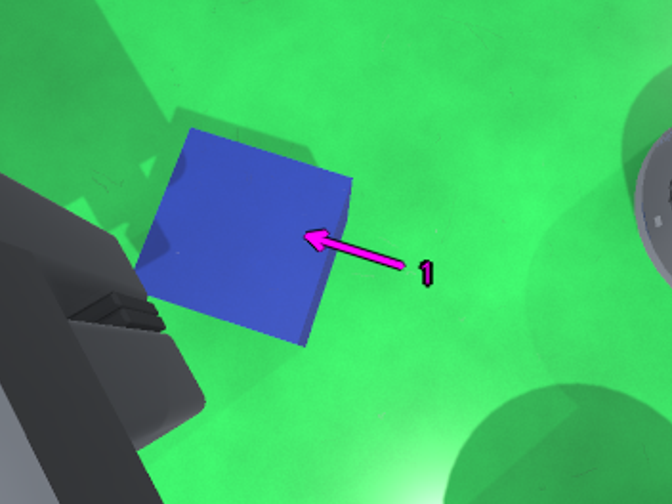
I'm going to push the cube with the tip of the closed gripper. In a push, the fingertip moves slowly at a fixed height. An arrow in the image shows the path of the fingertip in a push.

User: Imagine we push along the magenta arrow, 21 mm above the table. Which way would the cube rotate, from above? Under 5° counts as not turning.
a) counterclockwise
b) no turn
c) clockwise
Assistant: a
